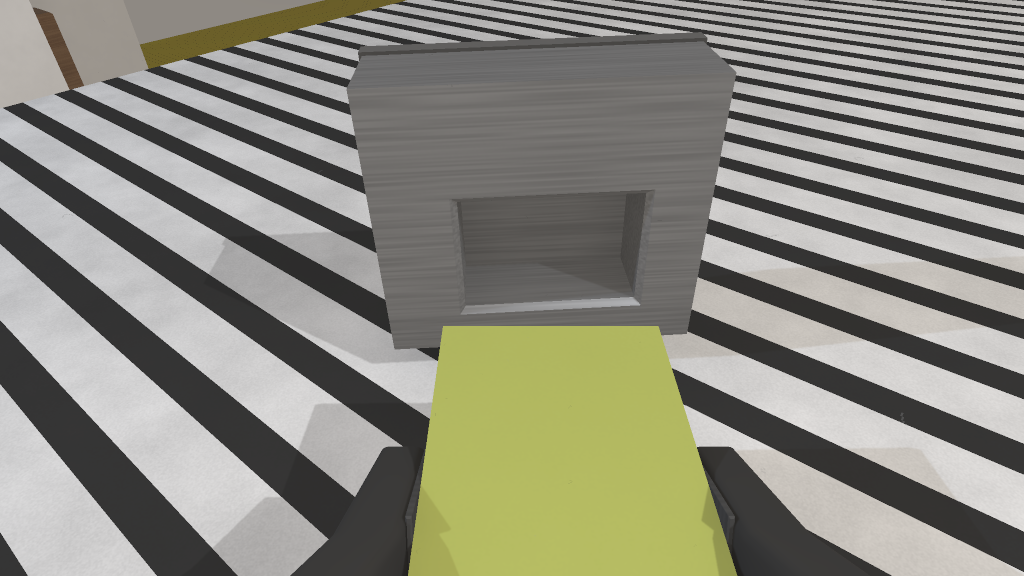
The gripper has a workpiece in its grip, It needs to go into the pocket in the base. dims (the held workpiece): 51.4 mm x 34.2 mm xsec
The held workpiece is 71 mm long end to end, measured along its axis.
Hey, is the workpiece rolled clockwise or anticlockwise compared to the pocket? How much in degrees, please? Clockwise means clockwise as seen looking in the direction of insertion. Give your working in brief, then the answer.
Across its leading end, its midline runs from x=451, y=376 to x=644, y=376
Matched to the pocket, that would run from x=451, y=378 to x=645, y=374
So it's rolled about 2° clockwise
So: 2° clockwise
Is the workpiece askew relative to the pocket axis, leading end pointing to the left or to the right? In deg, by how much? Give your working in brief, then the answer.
Leading end at x=547, y=376
50 mm back along its center line: x=561, y=555
If it were straight, that would be at x=573, y=560
The difference has a component of 11.4 px to the left
At about 5.23 px/mm, that's 11.4 / 5.23 = 2.2 mm
Its back end leans asin(2.2 / 50) = 3° that way, so its leading end points to the right
So: 3° right
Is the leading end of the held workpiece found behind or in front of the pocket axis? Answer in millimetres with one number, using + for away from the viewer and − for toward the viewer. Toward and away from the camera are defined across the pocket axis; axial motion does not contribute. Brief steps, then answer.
Leading end at x=547, y=376, pocket at x=551, y=255
Gap along the axis ≈ 45.9 mm
Pushed straight in, it lands at x=533, y=273
Its miss has a component of 14.6 px away from the viewer
Scale that way ≈ 2.65 px/mm
Offset = 14.6 / 2.65 = 5.5 mm
So: 5.5
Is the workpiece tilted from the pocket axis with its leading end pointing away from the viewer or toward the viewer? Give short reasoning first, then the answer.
If it were straight, the workpiece would be seen about 45° from end-on
It's seen about 43° from end-on
Its back end leans 45 - 43 = 2° toward the viewer, so its leading end points away from the viewer
So: away
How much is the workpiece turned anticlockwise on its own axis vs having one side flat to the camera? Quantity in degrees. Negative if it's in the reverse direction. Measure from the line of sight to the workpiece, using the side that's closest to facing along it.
-5
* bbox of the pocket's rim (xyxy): [456, 196, 647, 309]
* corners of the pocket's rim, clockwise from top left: x=456, y=205, x=647, y=196, x=635, y=300, x=465, y=309
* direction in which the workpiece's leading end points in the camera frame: [0.00, -0.58, 0.82]
